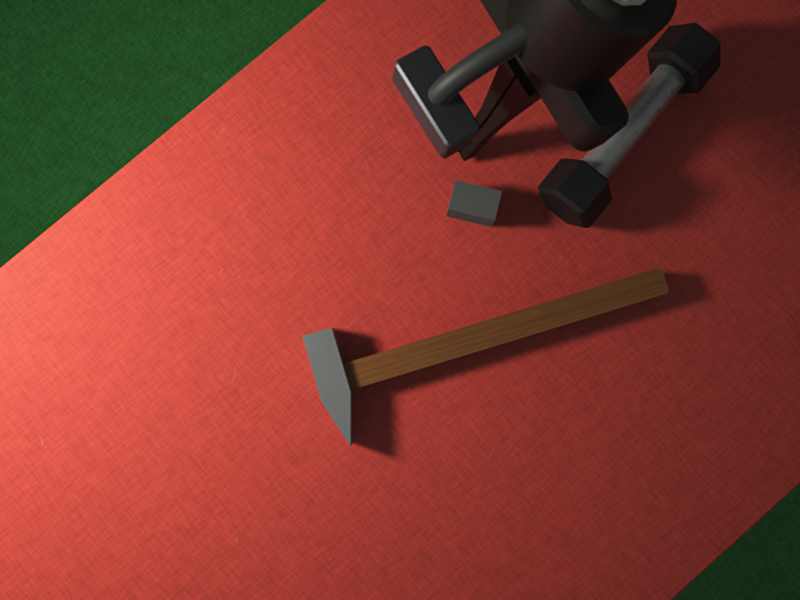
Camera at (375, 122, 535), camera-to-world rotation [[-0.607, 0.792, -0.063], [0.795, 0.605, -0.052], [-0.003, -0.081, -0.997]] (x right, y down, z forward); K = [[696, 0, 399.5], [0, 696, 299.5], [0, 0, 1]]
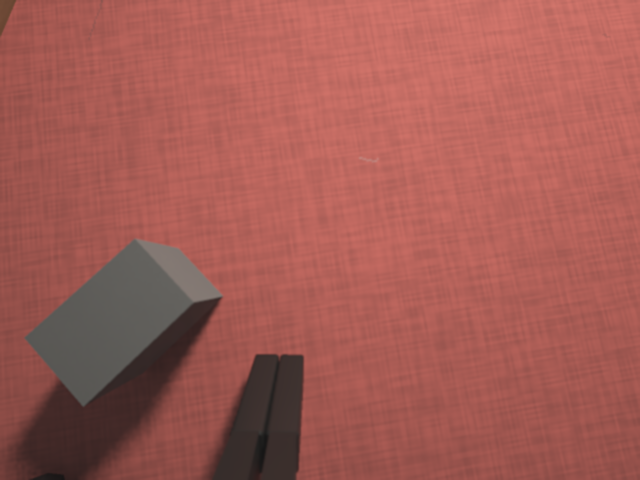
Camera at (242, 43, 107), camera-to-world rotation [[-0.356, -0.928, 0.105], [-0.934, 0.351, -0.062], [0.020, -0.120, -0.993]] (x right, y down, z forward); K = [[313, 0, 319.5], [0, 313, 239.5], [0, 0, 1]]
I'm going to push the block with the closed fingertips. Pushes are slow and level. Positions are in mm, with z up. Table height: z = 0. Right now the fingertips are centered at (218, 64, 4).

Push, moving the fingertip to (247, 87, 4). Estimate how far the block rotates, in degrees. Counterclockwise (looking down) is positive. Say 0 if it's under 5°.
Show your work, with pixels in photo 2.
The push goes from (279, 369) to (179, 311).
In photo 2, it goes mostly left.
The center of mass is at (138, 313). Projected to the push's height, it's at (154, 310).
The push's line passes above the center of mass.
Pushing left, above the center of mass, turns it counterclockwise.
Answer: 21

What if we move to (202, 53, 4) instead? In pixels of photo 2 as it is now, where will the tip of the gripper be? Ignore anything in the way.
(331, 408)

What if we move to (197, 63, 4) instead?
(304, 435)

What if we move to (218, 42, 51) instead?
(369, 400)
